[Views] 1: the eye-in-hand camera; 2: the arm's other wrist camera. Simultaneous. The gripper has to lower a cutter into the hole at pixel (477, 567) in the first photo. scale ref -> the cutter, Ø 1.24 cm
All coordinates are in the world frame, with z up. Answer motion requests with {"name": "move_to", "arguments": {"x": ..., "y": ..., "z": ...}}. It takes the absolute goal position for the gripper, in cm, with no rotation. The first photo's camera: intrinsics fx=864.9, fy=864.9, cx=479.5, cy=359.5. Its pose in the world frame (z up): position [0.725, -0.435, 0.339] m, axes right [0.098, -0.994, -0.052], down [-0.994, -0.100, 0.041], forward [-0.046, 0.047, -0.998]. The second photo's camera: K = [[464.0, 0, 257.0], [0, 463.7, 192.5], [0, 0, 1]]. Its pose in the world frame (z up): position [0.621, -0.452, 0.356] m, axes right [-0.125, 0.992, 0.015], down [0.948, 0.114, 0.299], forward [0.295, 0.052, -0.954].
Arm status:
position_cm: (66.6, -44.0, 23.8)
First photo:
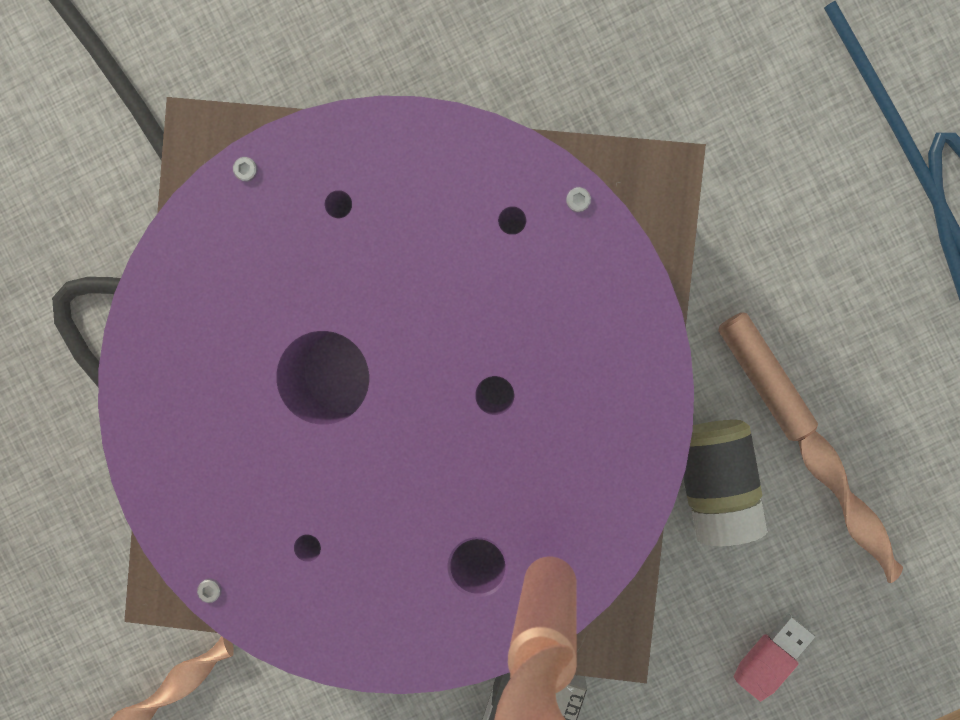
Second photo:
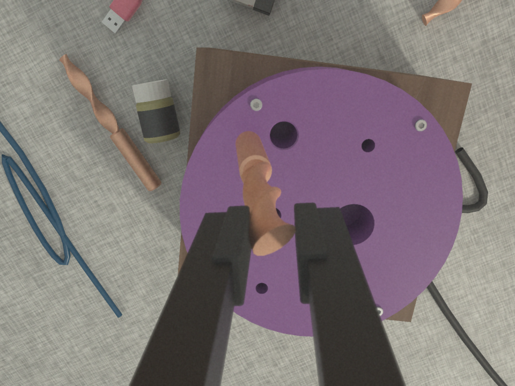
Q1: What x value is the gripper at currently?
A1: 66.6 cm
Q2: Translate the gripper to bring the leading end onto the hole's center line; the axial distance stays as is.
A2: {"name": "move_to", "arguments": {"x": 66.3, "y": -42.2, "z": 23.8}}
